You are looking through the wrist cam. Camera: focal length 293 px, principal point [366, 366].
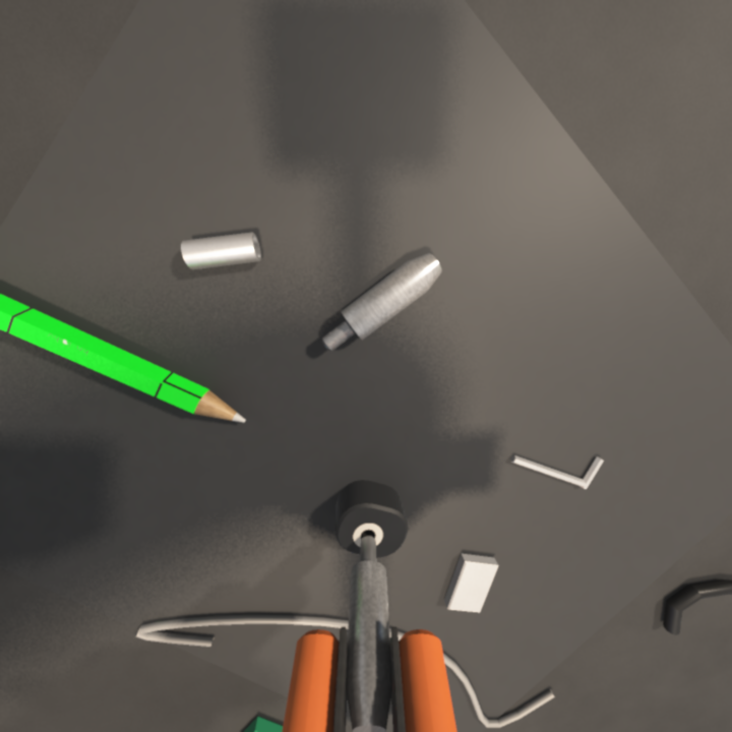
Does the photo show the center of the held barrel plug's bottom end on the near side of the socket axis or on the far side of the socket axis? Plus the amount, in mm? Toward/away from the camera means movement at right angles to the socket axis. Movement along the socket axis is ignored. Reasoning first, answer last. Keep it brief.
Tip at [368, 539], socket at [368, 535]
Gap along the axis ≈ 0.6 mm
Pushed straight in, it lands at [368, 537]
Its miss has a component of 1.7 px to the far side
Scale that way ≈ 2.27 px/mm
Offset = 1.7 / 2.27 = 0.7 mm
So: 0.7 mm to the far side
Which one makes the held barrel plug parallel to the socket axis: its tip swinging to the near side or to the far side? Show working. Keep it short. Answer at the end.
If it were straight, the held barrel plug would be seen about 44° from end-on
It's seen about 57° from end-on
Its tail end leans 57 - 44 = 13° to the far side, so its tip points to the near side
So: far side
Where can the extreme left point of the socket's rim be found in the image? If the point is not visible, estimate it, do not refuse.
[360, 537]
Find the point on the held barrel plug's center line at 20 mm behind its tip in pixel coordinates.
[368, 603]
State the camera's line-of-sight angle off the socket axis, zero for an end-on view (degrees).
44
